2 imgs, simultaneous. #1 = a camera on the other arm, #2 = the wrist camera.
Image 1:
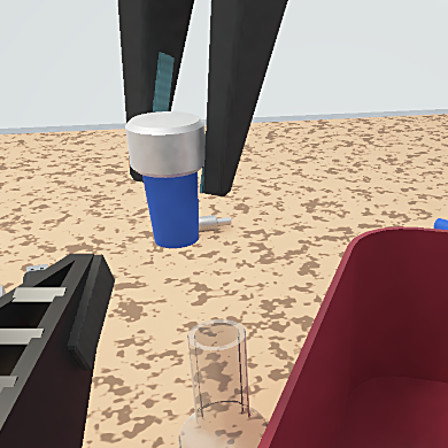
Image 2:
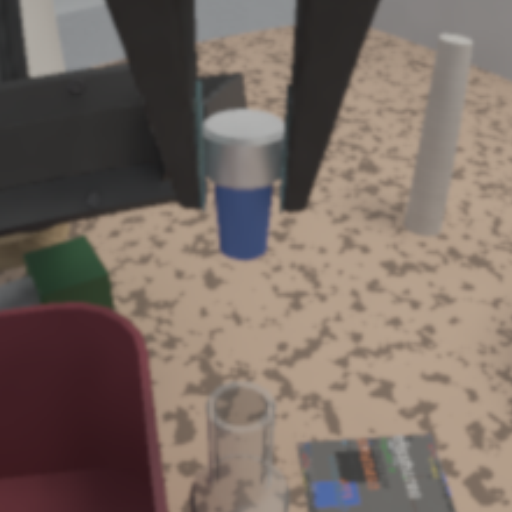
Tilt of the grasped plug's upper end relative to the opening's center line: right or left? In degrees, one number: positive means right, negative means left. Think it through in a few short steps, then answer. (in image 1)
Lower end at (177, 239)
20 mm back along its center line: (168, 150)
If it were straight, that would be at (168, 150)
The difference has a component of 0.2 px left
At about 5.0 px/mm, that's 0.2 / 5.0 = 0.0 mm
Its upper end leans asin(0.0 / 20) = 0° that way
=> 0

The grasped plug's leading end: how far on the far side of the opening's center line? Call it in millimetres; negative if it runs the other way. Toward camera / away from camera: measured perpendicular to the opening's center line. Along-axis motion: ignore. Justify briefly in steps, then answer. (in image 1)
Image 1: lower end at (177, 239), opening at (216, 334)
Image 2: lower end at (243, 247), opening at (240, 405)
Let g be the gap along the axis, d the offset away from image 1's camera, and s the offset to the right in image 1
s ≈ -7.4 mm
In image 1 it looks 21.5 mm out along the axis: 0.84 g + 0.54 d + 0.01 s = 21.5
In image 2 it looks 31.2 mm out along the axis: 0.68 g - 0.6 d - 0.43 s = 31.2
Solving: g = 32.2 mm, d = -10.2 mm
=> -10.2

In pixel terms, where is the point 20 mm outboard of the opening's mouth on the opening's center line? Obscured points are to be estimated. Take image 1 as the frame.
(211, 265)

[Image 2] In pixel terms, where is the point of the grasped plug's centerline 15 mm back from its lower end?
(243, 180)

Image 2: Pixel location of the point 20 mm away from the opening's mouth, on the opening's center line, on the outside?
(241, 336)

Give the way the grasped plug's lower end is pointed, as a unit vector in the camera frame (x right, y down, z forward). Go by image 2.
[-0.02, 0.72, 0.69]

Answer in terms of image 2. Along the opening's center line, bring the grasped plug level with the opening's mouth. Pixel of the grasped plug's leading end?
(241, 364)

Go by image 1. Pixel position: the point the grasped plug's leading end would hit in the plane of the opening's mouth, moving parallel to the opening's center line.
(188, 360)
